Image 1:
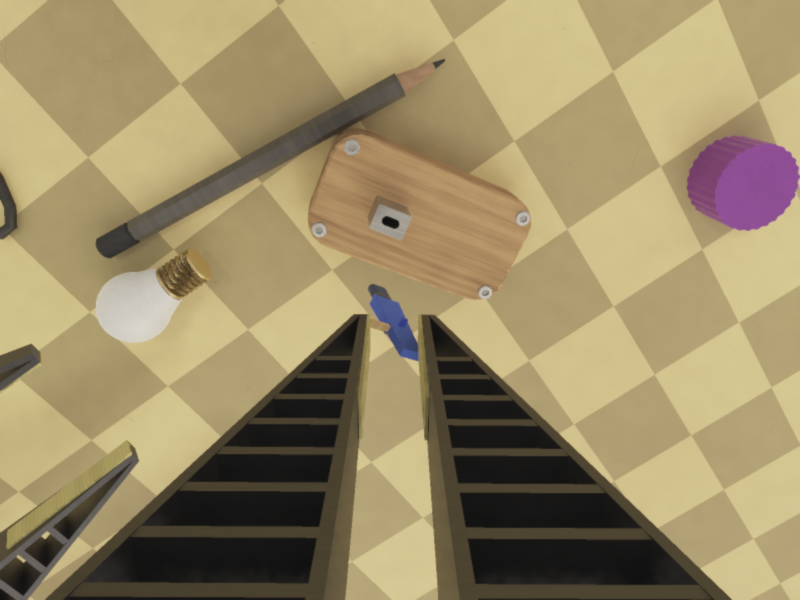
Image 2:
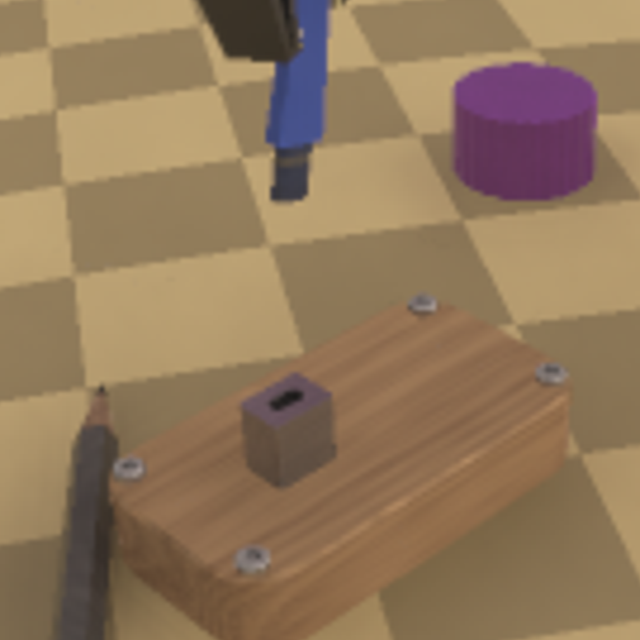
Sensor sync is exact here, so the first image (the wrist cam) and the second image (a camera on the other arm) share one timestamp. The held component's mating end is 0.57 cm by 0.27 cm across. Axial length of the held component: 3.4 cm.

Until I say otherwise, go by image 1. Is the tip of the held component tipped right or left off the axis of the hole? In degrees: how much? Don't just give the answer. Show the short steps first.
Tip at [376, 289]
30 mm back along its center line: [406, 346]
If it were straight, that would be at [386, 337]
The difference has a component of 17.8 px right
At about 4.23 px/mm, that's 17.8 / 4.23 = 4.2 mm
Its tail end leans asin(4.2 / 30) = 8° that way, so its tip points left
So: 8° left
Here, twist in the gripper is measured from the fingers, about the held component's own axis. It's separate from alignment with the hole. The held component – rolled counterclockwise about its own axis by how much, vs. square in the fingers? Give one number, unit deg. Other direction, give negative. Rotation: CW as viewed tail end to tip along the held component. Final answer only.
-27
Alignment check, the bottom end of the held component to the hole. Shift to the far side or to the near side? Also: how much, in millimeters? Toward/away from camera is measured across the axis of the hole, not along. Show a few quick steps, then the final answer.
Image 1: tip at [376, 289], hole at [390, 222]
Image 2: tip at [288, 198], hole at [286, 399]
Let g be the gap along the axis, d the offset away from image 1's camera, and s the offset to the right in image 1
s ≈ -9.2 mm
In image 1 it looks 16.4 mm out along the axis: 0.29 g + 0.95 d + 0.07 s = 16.4
In image 2 it looks 27.3 mm out along the axis: 0.81 g - 0.15 d + 0.57 s = 27.3
Solving: g = 41.2 mm, d = 5.4 mm
So: 5.4 mm to the near side
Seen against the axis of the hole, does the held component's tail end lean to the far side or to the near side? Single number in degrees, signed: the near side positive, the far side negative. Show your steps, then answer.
Tip at [376, 289]
30 mm back along its center line: [406, 346]
If it were straight, that would be at [386, 337]
The difference has a component of 14.3 px to the far side
At about 3.75 px/mm, that's 14.3 / 3.75 = 3.8 mm
Its tail end leans asin(3.8 / 30) = 7° that way, so its tip points to the near side
So: -7
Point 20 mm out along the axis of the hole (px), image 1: [396, 240]
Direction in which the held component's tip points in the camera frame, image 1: [-0.27, -0.46, 0.84]
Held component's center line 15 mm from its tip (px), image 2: [298, 94]
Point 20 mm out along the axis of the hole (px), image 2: [276, 290]
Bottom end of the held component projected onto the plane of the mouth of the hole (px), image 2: [306, 437]
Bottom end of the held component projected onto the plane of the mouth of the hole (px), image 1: [368, 243]
